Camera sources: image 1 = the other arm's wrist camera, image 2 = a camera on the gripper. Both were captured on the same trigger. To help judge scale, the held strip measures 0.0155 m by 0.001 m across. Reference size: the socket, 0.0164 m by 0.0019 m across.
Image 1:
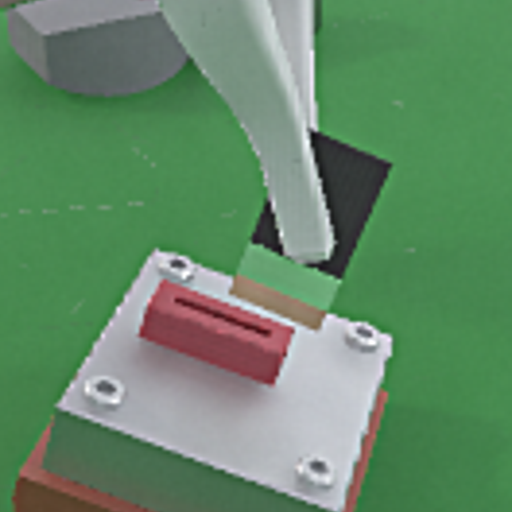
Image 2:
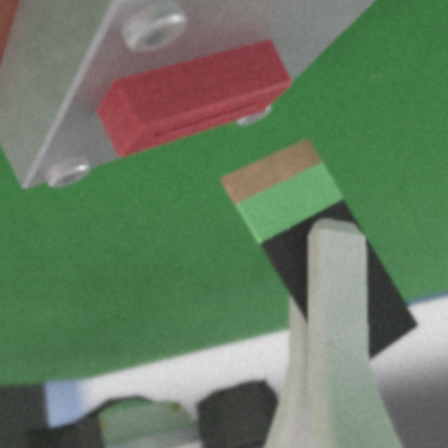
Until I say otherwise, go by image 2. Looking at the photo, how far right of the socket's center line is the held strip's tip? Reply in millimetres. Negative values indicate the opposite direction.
5
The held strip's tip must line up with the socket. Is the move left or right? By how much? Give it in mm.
left, 5 mm
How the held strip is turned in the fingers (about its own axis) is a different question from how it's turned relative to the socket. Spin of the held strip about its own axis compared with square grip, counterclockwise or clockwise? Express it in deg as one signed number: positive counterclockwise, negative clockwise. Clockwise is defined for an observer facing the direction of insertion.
0
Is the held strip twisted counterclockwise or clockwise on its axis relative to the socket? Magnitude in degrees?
counterclockwise, 1°
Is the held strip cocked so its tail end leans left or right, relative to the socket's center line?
right
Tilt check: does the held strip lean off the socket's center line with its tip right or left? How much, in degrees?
left, 5°
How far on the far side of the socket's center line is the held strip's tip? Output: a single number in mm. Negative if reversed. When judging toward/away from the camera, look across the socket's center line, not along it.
7
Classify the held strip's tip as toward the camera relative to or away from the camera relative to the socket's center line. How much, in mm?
away, 7 mm
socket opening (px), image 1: (222, 315)
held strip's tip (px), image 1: (273, 311)
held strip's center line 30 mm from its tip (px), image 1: (342, 150)
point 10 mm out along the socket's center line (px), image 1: (238, 265)
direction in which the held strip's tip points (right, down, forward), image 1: [-0.34, 0.83, 0.45]
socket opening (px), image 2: (208, 120)
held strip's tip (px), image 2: (265, 158)
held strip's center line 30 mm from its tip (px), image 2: (377, 344)
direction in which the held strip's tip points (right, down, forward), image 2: [-0.51, -0.86, 0.02]
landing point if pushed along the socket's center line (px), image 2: (245, 116)
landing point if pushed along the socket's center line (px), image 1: (262, 344)
